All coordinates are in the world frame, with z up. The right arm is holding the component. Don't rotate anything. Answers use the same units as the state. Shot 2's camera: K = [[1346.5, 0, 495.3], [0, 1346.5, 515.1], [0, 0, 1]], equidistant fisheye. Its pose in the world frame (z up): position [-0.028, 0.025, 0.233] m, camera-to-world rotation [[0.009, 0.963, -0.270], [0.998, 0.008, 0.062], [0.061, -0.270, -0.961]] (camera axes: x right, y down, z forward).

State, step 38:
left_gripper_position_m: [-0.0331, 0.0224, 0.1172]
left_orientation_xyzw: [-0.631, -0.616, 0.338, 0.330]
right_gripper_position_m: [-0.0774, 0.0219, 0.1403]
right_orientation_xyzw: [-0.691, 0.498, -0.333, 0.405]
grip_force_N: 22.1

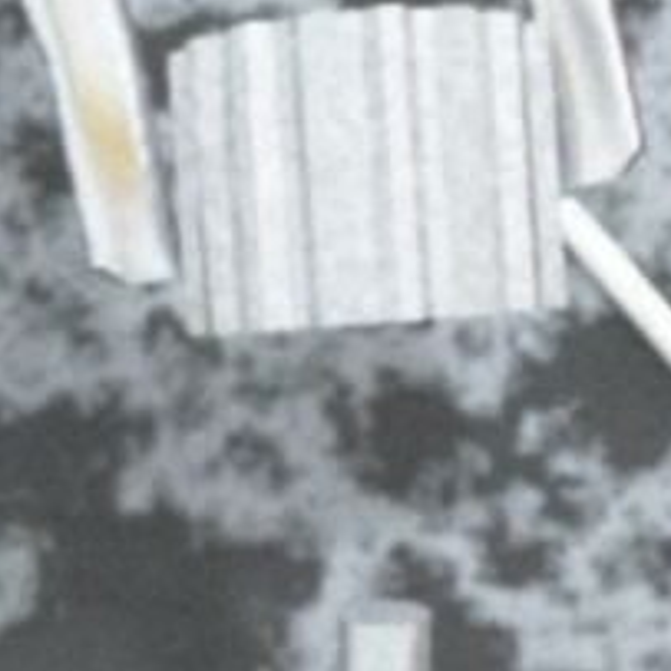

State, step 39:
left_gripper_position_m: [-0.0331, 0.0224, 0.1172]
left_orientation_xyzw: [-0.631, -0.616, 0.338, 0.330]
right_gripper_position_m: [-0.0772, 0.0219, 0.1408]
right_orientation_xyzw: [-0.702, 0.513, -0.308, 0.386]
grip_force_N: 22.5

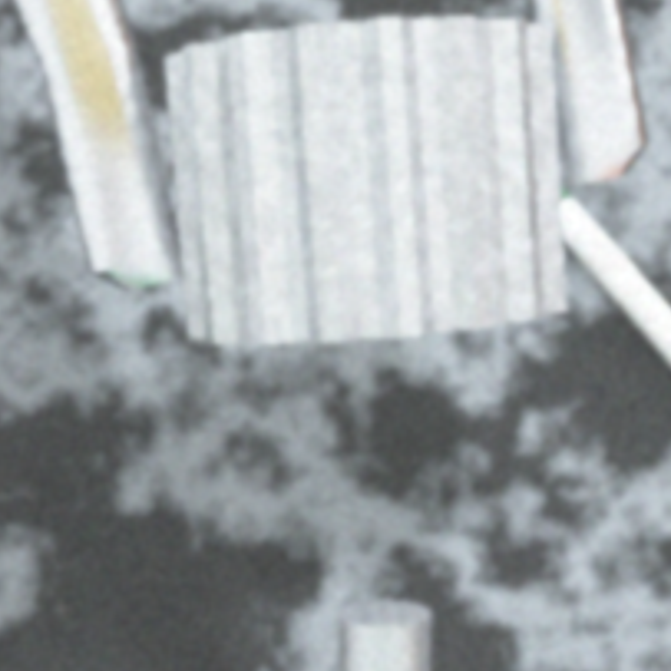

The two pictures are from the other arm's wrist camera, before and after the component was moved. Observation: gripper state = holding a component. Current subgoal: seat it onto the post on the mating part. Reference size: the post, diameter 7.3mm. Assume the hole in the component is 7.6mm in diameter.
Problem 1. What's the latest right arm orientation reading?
[-0.702, 0.513, -0.308, 0.386]

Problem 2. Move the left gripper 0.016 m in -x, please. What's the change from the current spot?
[-0.0160, 0.0000, 0.0000]

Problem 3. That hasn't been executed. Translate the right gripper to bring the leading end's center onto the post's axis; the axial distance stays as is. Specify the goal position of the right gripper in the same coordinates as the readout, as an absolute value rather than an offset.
[-0.0761, 0.0225, 0.1429]
